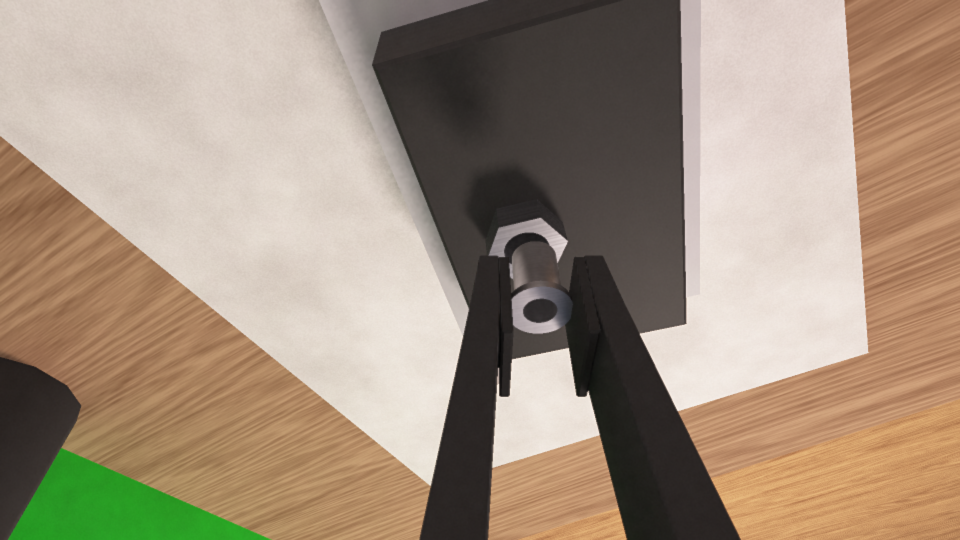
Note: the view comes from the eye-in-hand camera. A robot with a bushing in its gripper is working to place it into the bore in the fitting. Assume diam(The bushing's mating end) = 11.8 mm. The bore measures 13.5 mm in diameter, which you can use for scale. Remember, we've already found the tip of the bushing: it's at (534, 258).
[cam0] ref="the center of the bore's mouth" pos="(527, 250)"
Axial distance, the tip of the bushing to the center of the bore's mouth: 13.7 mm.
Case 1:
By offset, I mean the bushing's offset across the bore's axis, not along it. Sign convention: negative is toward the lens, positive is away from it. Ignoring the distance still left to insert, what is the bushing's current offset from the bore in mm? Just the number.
-8
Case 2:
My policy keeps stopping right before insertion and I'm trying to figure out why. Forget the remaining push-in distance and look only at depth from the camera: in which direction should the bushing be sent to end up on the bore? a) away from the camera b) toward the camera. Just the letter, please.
a
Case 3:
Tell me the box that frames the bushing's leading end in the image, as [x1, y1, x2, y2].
[511, 241, 556, 275]
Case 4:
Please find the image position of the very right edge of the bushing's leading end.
(556, 255)
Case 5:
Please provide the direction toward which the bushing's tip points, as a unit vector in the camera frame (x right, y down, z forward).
[0.00, -0.66, 0.75]
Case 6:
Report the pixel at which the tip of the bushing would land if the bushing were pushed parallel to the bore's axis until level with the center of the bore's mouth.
(528, 227)
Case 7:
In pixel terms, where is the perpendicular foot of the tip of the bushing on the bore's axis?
(532, 282)
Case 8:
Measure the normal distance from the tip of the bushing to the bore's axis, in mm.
8 mm
